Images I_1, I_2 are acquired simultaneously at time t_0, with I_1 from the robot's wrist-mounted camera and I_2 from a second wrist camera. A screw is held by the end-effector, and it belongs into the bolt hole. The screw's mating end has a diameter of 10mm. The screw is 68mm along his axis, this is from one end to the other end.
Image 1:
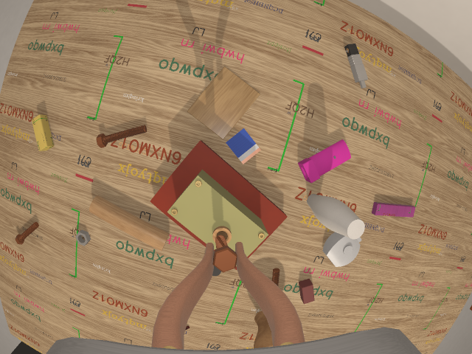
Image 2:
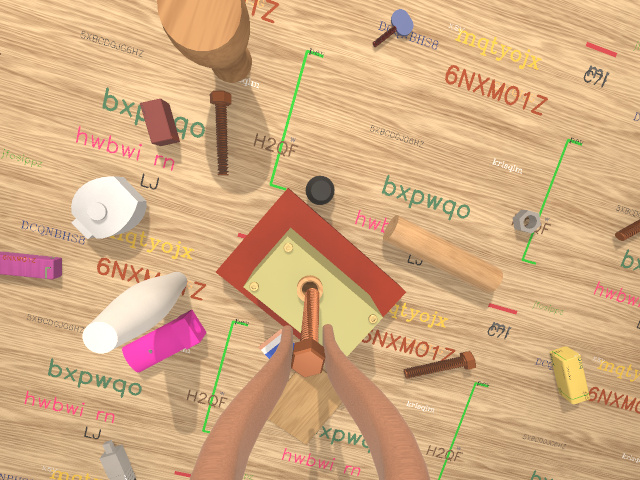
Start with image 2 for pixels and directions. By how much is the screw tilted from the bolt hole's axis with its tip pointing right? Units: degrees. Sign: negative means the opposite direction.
3.9
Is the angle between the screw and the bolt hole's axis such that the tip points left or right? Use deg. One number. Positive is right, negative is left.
3.9
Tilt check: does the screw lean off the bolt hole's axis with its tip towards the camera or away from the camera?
Towards
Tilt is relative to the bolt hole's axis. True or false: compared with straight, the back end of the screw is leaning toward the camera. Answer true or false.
false
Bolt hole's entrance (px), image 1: [222, 236]
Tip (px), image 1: [220, 240]
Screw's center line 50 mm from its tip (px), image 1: [223, 253]
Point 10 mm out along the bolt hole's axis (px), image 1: [222, 240]
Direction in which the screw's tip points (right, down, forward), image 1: [-0.11, 0.05, 0.99]
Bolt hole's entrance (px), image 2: [309, 290]
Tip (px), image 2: [312, 294]
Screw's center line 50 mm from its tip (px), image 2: [309, 340]
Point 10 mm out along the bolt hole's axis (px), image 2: [310, 294]
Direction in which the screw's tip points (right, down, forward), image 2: [0.00, -0.33, 0.94]
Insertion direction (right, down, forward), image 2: [-0.06, -0.14, 0.99]
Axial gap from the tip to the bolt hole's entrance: 8.6 mm
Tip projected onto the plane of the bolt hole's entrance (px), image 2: [312, 290]
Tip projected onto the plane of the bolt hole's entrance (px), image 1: [220, 236]
